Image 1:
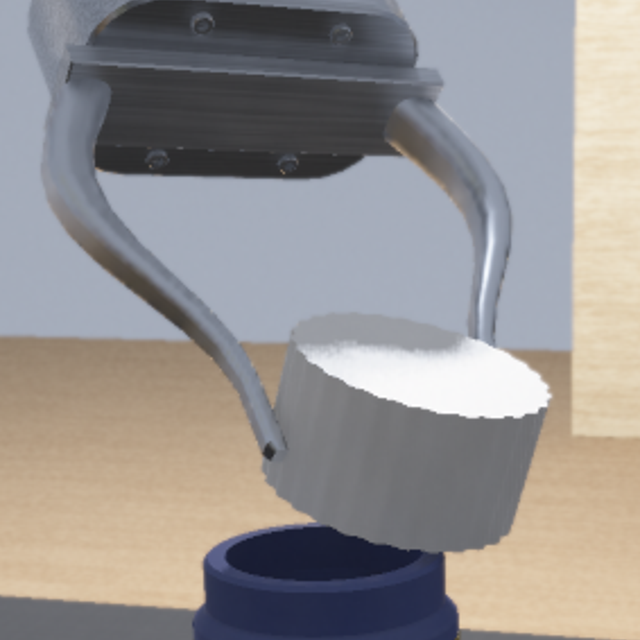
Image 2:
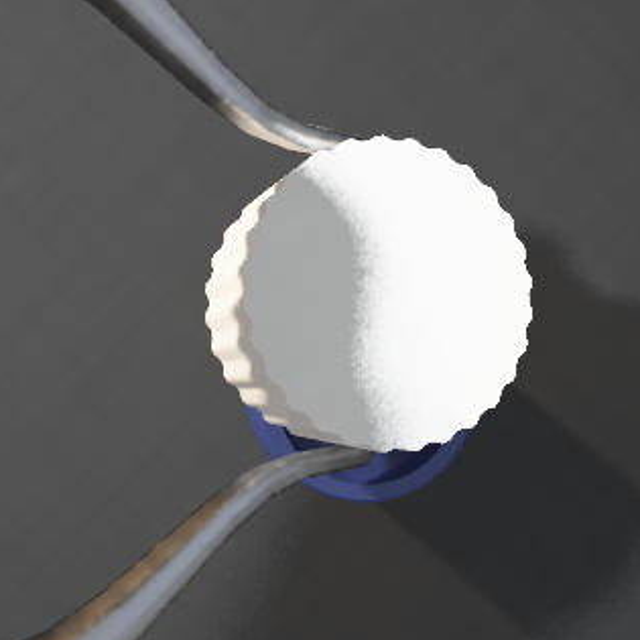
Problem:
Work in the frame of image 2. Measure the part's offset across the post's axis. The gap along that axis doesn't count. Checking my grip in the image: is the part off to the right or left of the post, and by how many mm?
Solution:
Left, 7.8 mm
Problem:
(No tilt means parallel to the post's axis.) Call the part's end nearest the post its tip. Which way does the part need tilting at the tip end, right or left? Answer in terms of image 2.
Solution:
Right
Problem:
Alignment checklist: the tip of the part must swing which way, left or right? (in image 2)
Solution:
right
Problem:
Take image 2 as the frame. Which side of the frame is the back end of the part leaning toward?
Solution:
Right
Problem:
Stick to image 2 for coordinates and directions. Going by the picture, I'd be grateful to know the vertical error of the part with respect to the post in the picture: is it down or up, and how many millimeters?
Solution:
Up, 18.9 mm
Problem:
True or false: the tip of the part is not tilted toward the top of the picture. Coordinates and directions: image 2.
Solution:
True
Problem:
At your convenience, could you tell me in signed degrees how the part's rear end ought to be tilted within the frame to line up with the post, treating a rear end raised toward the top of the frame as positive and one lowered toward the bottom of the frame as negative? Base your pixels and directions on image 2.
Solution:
-8°
